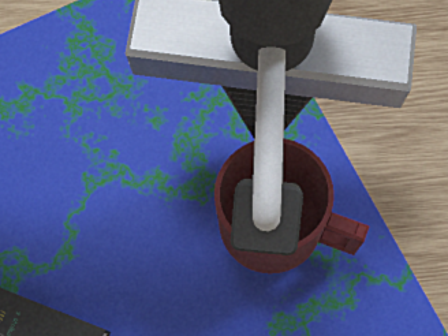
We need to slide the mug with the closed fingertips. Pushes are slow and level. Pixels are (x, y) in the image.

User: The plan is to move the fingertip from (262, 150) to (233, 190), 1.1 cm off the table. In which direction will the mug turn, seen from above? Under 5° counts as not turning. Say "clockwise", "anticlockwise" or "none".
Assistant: anticlockwise
